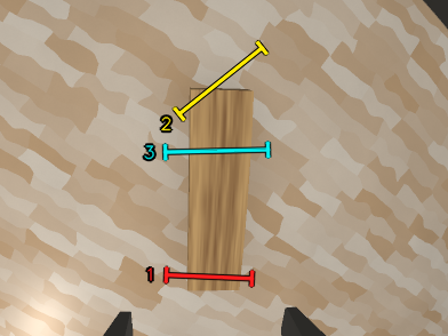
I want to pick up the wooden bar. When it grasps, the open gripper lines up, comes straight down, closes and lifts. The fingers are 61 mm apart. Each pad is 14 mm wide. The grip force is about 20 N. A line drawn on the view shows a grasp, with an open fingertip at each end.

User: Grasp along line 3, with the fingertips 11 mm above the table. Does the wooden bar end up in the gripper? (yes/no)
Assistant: yes
